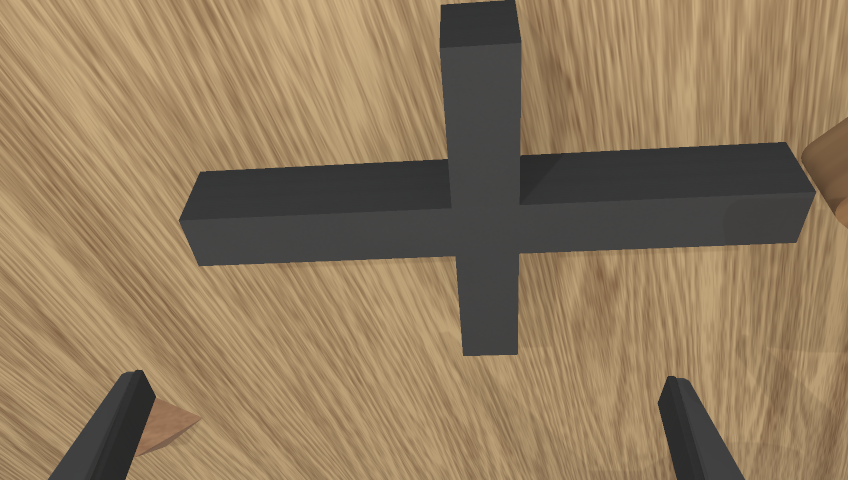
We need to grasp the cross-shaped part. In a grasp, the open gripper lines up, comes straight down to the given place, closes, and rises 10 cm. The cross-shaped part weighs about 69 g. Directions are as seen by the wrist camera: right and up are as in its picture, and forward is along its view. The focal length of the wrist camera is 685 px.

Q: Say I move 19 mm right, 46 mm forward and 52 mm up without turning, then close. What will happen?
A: It's held firmly, and lifts cleanly.
